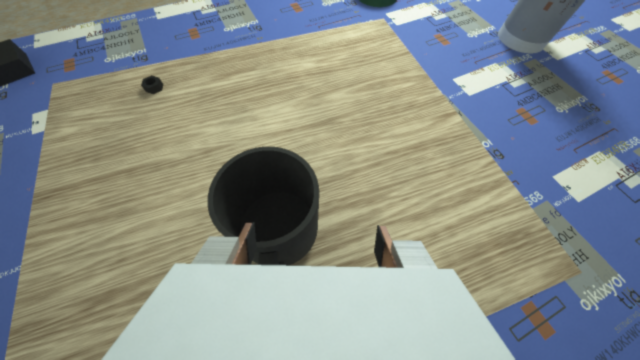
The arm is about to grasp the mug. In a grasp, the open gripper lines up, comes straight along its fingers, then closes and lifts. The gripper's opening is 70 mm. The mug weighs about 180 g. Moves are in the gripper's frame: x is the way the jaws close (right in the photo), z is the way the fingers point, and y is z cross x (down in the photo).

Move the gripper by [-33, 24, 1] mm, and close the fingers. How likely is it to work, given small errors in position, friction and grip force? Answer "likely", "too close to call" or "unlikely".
likely

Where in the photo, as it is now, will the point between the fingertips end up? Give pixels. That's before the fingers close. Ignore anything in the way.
[260, 267]

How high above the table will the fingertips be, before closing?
64 mm

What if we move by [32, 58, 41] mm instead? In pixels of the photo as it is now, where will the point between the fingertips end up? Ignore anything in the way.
[353, 268]

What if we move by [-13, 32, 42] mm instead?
[299, 239]

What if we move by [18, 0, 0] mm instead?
[345, 237]
